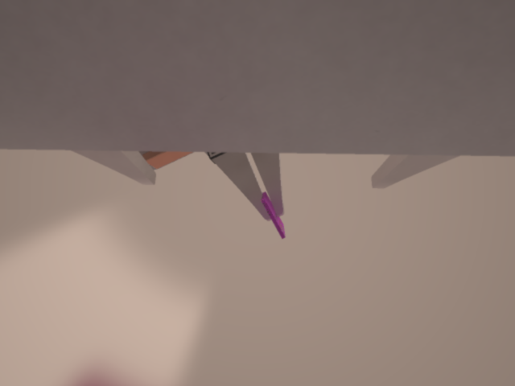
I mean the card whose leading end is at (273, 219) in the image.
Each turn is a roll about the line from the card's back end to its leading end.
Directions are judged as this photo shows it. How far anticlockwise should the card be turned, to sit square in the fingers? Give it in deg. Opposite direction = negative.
-4
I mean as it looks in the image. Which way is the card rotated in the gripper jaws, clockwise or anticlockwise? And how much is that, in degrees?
Anticlockwise, 4°
